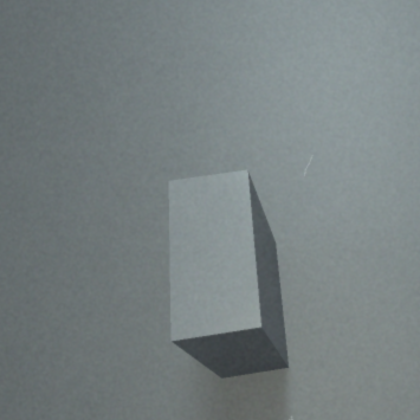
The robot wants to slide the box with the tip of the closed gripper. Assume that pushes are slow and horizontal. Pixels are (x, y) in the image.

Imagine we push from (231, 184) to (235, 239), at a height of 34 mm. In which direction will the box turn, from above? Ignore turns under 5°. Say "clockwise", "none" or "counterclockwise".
none
